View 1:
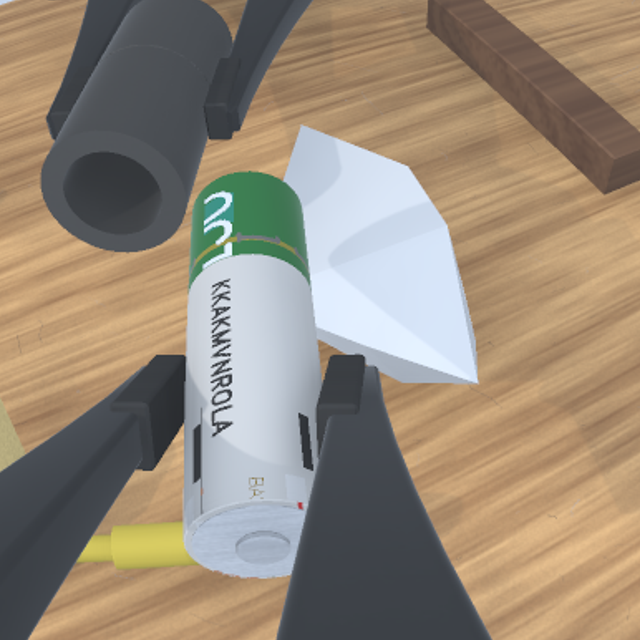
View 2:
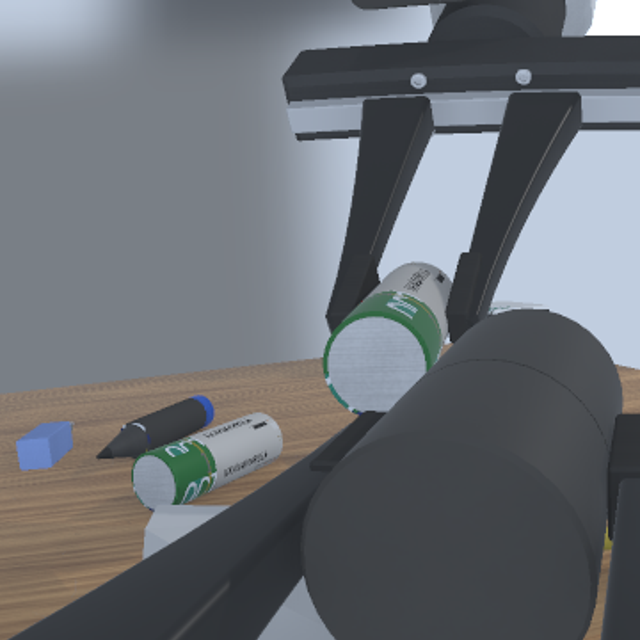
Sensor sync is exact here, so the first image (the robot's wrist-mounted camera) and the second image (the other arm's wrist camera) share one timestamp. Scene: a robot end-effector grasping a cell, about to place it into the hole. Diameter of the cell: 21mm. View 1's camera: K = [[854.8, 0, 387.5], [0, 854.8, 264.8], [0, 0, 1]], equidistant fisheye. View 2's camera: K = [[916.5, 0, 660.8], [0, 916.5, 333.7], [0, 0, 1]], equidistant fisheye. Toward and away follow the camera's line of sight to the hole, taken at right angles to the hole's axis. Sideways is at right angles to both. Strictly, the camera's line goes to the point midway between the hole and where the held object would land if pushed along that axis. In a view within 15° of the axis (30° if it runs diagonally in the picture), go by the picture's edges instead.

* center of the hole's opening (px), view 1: (112, 194)
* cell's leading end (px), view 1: (247, 215)
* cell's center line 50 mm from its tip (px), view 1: (255, 426)
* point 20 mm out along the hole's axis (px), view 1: (86, 258)
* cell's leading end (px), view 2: (376, 366)
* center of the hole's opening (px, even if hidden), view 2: (529, 400)
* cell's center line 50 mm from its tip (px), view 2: (408, 316)
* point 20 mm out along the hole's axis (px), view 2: (544, 371)
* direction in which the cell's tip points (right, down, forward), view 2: [0.15, 0.21, -0.97]
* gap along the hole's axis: 11.7 mm
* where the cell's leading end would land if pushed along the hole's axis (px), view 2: (357, 382)
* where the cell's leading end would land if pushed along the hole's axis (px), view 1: (255, 178)

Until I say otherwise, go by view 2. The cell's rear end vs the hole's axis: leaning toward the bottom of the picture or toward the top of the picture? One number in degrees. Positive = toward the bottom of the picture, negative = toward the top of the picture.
0

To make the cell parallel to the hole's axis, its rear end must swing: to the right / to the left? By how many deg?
right, 8°

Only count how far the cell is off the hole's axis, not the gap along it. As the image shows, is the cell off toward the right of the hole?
No

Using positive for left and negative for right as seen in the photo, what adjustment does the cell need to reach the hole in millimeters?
-30.8 mm

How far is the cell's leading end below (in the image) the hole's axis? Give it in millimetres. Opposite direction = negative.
-2.9

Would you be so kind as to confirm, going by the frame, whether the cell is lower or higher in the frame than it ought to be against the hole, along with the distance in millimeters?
Higher, 2.9 mm
